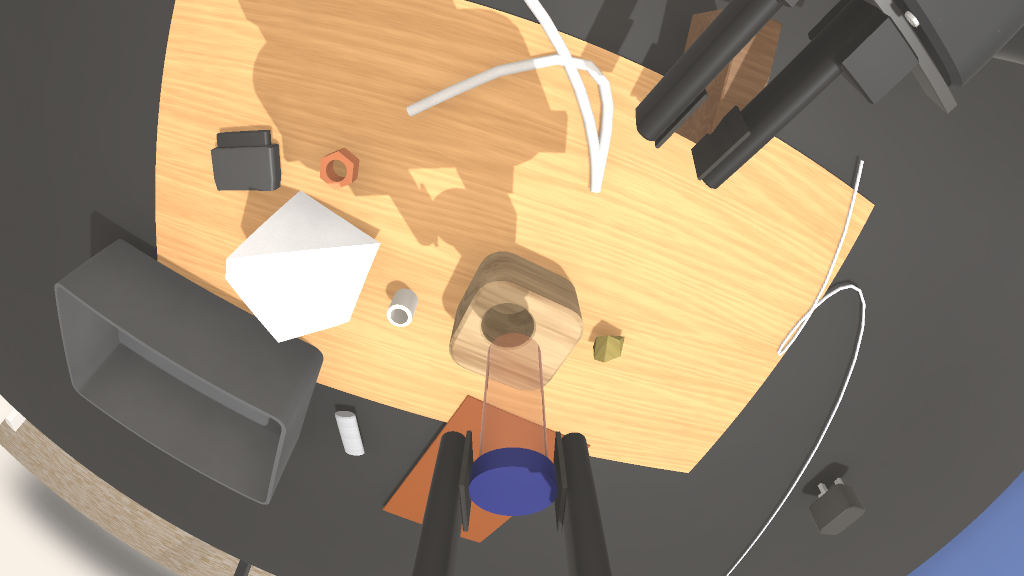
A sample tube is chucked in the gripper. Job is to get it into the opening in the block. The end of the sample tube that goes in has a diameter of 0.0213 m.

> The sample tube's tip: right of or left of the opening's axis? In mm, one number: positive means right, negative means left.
3.1
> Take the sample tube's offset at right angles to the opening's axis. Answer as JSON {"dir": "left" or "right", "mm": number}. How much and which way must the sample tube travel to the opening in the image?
{"dir": "left", "mm": 3.1}
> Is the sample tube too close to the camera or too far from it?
Too close
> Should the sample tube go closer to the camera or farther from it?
Farther
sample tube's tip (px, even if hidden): (514, 353)
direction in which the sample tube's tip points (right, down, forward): [0.01, -0.48, 0.87]
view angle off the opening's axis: 34°
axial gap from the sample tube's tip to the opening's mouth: 21.8 mm
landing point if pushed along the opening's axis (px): (514, 323)
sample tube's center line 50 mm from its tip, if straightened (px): (513, 449)
